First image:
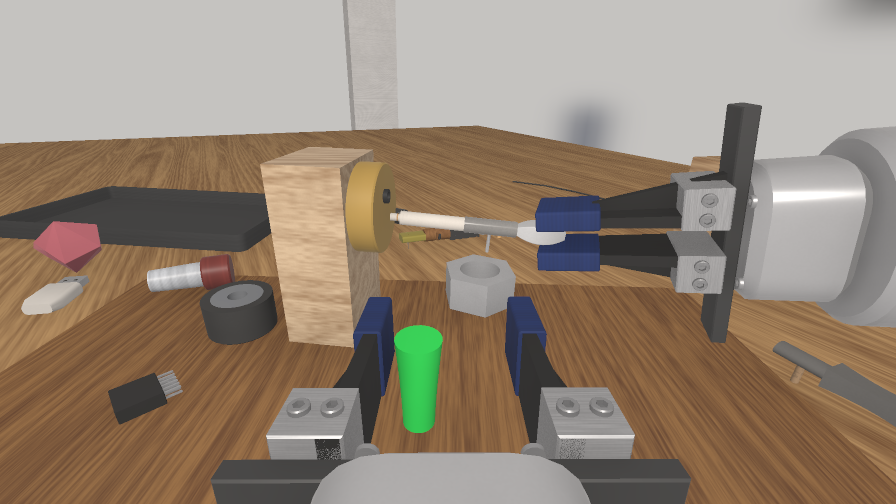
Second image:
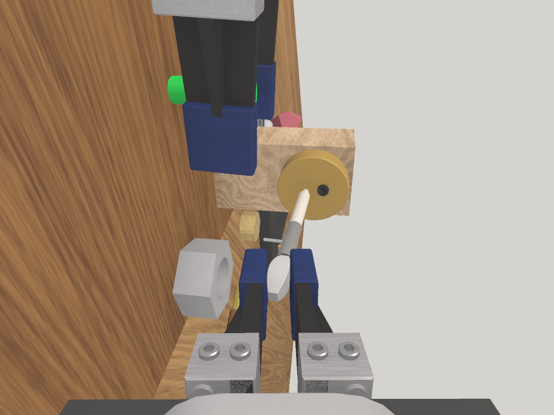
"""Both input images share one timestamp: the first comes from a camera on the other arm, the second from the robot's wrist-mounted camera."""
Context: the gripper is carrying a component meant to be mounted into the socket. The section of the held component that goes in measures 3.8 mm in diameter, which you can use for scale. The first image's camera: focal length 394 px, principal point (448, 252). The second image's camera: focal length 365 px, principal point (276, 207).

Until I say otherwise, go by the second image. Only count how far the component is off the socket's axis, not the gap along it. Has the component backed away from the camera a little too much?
Yes

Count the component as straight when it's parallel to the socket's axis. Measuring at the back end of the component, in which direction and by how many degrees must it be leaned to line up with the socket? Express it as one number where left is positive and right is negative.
-4°

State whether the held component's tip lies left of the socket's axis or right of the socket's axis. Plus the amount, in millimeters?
Left, 10 mm

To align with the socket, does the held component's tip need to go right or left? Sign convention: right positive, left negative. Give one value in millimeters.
10

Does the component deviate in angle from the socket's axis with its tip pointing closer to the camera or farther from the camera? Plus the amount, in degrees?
Closer, 4°

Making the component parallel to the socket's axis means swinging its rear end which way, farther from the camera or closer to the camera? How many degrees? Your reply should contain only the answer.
Closer, 4°
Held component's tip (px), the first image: (390, 216)
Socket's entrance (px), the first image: (388, 196)
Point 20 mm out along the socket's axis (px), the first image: (429, 198)
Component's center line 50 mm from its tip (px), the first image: (491, 227)
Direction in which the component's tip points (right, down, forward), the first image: [-0.99, -0.11, 0.01]
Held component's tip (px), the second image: (305, 191)
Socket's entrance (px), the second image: (322, 191)
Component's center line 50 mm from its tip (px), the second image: (289, 243)
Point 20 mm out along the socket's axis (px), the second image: (321, 207)
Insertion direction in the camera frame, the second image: [0.16, -0.50, 0.85]
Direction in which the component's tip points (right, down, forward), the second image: [0.22, -0.55, 0.81]
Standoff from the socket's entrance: 0 mm
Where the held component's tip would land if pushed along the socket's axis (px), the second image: (305, 191)
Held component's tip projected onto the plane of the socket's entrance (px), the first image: (389, 216)

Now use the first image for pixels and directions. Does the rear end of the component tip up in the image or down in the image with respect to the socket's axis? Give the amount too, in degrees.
Down, 3°

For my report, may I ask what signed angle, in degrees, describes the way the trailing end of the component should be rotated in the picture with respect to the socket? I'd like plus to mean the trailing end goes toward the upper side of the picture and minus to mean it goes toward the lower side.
+3°

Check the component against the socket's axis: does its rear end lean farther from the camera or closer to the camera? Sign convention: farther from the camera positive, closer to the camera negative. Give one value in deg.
5

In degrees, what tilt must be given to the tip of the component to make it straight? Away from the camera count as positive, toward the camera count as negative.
+5°
